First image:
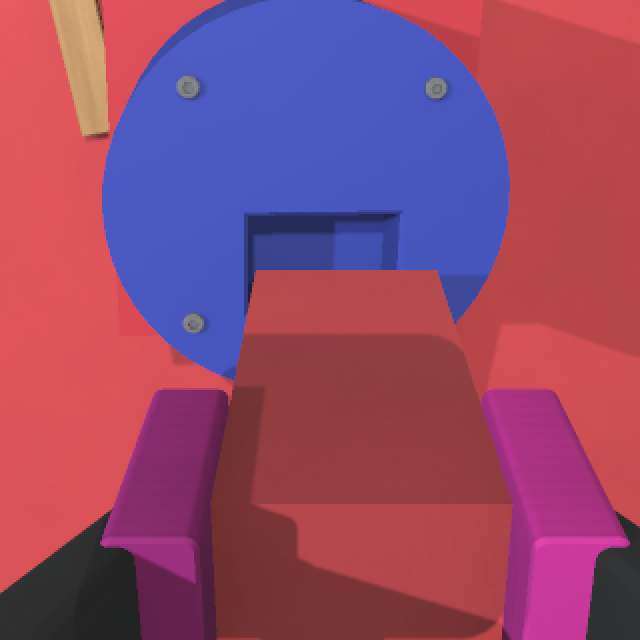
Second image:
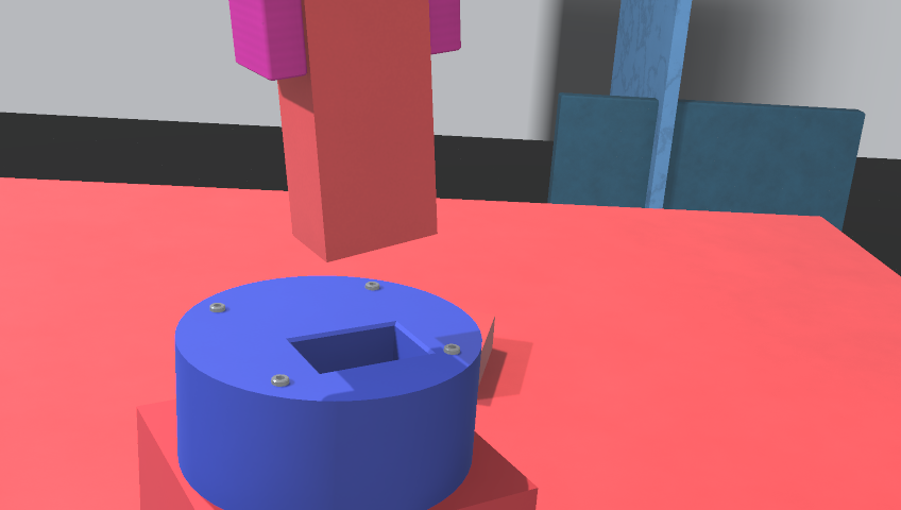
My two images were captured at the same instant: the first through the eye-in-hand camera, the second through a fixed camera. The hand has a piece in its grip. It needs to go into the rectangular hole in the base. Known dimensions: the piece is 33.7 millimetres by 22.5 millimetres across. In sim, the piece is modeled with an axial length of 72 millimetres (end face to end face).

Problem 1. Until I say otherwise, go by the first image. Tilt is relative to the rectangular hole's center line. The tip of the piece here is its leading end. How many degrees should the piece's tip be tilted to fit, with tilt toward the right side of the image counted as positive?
-7°
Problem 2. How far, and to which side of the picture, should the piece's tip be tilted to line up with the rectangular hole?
7° to the left
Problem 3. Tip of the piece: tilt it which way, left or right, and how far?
7° to the left
